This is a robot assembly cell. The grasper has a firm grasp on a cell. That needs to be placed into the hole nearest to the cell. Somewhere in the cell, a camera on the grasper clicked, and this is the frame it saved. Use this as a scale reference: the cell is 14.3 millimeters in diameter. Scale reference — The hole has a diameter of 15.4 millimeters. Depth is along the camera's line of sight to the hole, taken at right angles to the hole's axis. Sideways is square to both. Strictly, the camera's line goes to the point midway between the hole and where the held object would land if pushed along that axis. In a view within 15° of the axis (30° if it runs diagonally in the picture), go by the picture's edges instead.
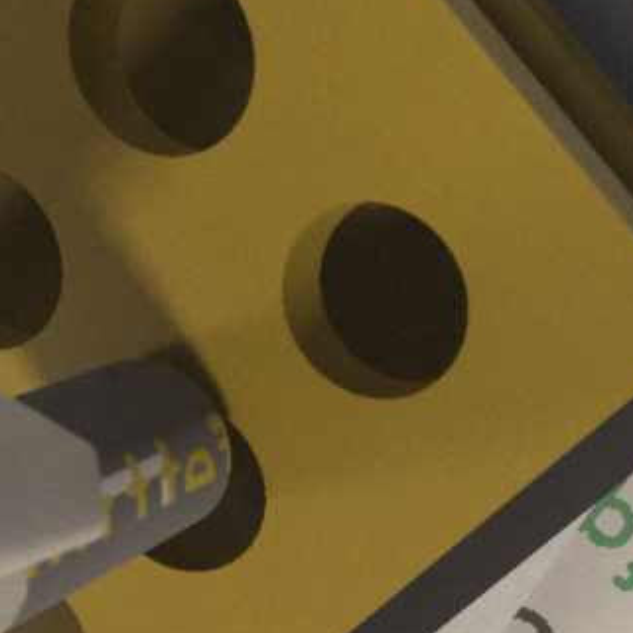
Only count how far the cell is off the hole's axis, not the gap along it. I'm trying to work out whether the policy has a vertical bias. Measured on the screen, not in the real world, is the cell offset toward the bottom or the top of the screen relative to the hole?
Top
